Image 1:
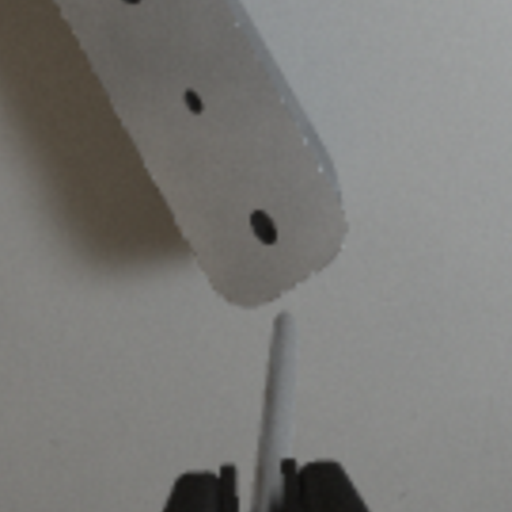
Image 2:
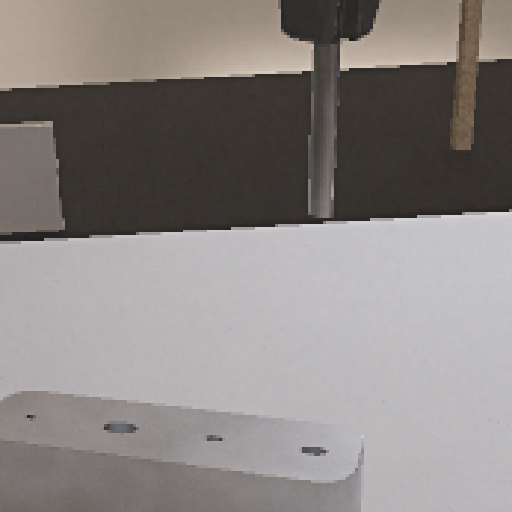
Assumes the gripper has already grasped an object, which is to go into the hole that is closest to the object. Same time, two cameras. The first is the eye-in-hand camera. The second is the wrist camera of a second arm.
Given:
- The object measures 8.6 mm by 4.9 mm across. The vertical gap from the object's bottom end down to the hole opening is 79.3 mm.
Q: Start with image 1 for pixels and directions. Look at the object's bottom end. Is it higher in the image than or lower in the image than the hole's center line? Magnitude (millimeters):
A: higher, 3 mm

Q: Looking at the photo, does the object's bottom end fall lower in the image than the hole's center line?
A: no
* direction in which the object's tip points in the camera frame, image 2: [0.04, 0.84, 0.54]

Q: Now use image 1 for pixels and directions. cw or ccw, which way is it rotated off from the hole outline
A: cw

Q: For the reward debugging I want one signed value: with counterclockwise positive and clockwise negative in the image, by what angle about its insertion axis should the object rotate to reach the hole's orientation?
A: 27°

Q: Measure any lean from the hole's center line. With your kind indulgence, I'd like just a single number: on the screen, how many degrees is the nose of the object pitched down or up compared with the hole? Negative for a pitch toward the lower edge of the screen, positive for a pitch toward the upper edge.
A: +4°

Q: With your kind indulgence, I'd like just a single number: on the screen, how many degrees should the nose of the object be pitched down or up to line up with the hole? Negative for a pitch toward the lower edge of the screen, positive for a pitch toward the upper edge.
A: -4°
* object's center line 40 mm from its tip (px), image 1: [273, 464]
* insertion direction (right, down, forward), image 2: [0.05, 0.89, 0.45]
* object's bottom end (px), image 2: [320, 213]
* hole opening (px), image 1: [263, 227]
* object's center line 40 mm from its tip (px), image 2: [325, 80]
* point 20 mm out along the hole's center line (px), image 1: [263, 252]
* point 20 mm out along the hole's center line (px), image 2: [314, 397]

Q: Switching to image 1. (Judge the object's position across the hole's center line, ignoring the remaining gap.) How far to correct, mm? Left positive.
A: 4 mm

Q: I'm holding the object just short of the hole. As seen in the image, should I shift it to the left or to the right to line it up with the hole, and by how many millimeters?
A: To the left, 4 mm
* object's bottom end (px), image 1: [285, 336]

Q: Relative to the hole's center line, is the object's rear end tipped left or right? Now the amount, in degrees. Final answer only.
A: left, 3°

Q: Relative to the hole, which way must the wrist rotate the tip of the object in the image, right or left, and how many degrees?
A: Left, 3 degrees
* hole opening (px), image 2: [313, 451]
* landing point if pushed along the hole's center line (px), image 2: [315, 442]
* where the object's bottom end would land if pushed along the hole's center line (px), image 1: [282, 214]
